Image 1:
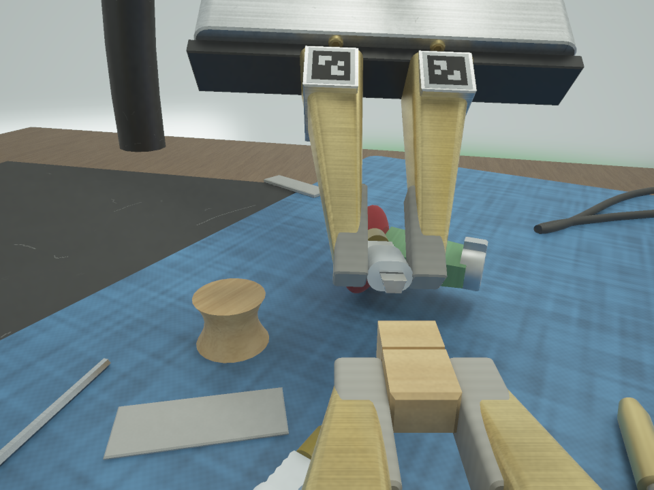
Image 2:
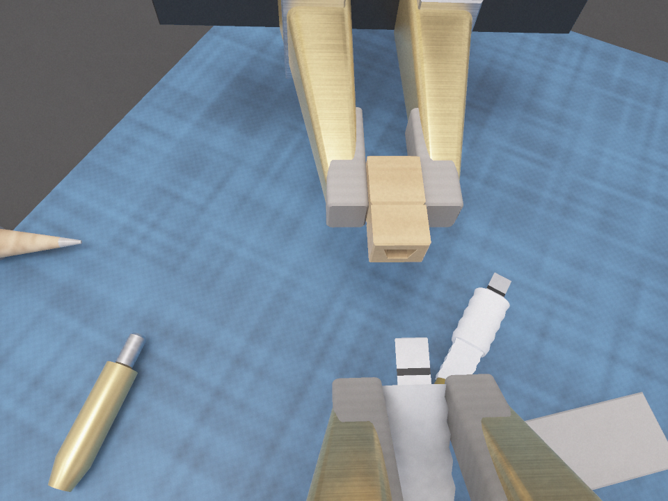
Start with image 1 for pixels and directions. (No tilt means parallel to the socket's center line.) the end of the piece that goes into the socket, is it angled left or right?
right
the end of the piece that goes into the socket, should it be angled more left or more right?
left
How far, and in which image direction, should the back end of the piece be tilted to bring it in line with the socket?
3° to the right
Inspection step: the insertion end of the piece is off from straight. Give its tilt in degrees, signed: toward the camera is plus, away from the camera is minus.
9°
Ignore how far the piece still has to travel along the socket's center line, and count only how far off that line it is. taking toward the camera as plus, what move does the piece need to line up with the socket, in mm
-2.1 mm
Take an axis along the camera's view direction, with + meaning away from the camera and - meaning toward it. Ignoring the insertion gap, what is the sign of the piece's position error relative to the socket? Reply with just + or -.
-
